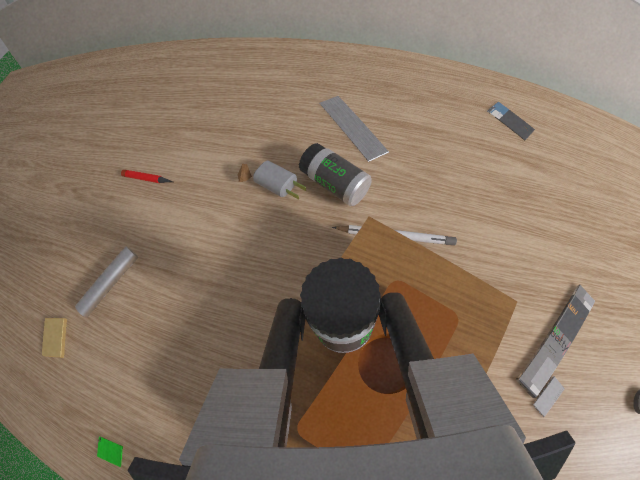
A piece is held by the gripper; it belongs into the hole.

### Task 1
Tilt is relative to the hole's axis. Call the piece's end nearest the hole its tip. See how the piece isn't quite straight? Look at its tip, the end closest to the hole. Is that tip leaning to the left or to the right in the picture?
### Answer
Right
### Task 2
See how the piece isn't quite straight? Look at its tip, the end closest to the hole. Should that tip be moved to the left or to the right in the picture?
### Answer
Left
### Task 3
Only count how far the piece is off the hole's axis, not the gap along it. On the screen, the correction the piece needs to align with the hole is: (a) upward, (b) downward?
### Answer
(b) downward
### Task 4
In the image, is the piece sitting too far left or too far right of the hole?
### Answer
Left
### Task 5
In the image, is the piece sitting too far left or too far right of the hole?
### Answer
Left
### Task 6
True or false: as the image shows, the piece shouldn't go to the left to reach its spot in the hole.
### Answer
True
